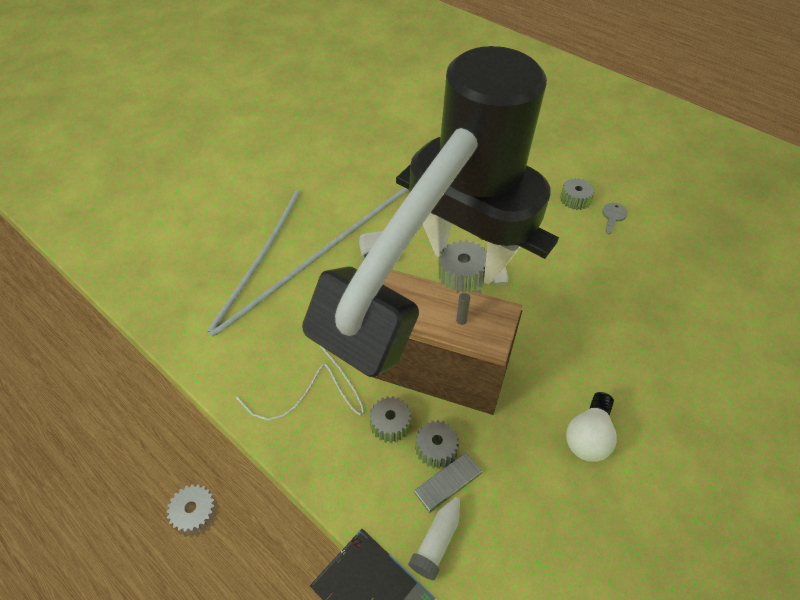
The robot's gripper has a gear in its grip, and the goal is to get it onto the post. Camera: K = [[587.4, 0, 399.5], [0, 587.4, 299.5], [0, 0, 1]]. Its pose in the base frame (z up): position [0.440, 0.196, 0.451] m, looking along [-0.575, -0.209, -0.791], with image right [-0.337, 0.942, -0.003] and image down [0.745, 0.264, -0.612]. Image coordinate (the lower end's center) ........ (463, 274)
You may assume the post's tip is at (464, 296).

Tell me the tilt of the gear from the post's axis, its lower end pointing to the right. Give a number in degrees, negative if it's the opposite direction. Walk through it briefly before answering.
Lower end at (463, 274)
10 mm back along its center line: (463, 264)
If it were straight, that would be at (464, 265)
The difference has a component of 0.8 px to the left
At about 1.47 px/mm, that's 0.8 / 1.47 = 0.5 mm
Its tail end leans asin(0.5 / 10) = 3° that way, so its lower end points to the right
Final answer: 3

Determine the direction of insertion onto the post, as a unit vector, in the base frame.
[0.00, 0.00, -1.00]

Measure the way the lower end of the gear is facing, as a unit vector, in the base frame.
[0.02, 0.06, -1.00]

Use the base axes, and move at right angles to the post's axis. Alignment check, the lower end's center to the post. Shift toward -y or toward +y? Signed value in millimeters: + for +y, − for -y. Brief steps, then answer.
Move to the right ≈ 3.0 mm, along [-0.18, 0.98, 0.00]
Move further from the camera ≈ 2.7 mm, along [-0.98, -0.18, 0.00]
y: 3.0 × 0.98 + 2.7 × -0.18 = 2.5 mm
Final answer: 2.5

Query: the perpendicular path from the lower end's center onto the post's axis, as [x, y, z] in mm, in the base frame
[-3.2, 2.4, 0.0]

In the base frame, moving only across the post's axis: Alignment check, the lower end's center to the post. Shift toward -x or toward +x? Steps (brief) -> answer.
Move to the right ≈ 3.0 mm, along [-0.18, 0.98, 0.00]
Move further from the camera ≈ 2.7 mm, along [-0.98, -0.18, 0.00]
x: 3.0 × -0.18 + 2.7 × -0.98 = -3.2 mm
Final answer: -x

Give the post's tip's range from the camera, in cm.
43.7 cm

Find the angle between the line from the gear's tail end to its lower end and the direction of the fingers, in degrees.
5°

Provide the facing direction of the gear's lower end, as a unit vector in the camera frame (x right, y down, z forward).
[0.05, 0.64, 0.76]

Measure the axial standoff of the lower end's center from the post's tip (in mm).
27.9 mm

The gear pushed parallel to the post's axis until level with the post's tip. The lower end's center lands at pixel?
(460, 299)

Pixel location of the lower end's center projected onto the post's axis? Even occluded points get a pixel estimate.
(468, 272)
